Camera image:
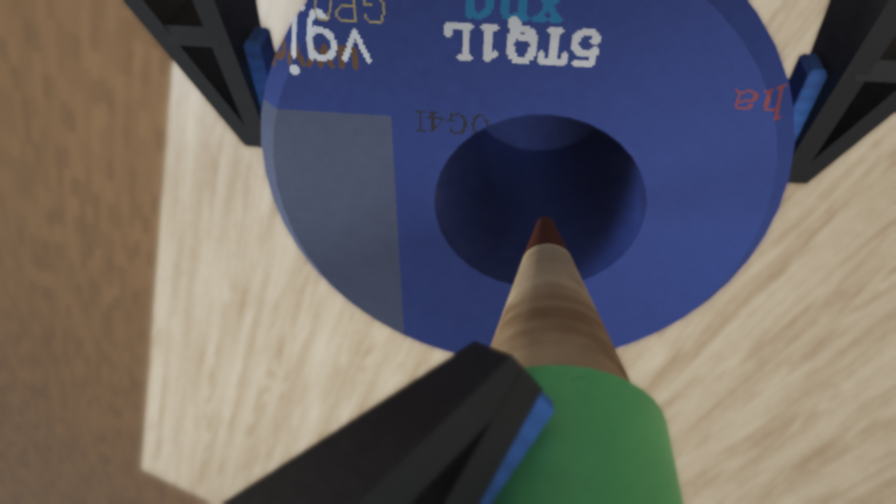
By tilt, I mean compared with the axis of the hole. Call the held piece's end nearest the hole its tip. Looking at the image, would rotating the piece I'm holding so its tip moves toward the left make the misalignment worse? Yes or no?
Yes

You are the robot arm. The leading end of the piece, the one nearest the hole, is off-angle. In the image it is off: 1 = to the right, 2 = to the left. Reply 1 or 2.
2

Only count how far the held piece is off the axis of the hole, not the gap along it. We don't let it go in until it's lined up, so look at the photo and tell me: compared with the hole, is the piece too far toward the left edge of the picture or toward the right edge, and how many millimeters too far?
Toward the right edge, 1 mm

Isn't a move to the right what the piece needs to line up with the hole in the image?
No

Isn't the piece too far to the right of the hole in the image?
Yes

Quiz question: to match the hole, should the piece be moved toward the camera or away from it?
Toward it

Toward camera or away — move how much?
2 mm toward the camera.
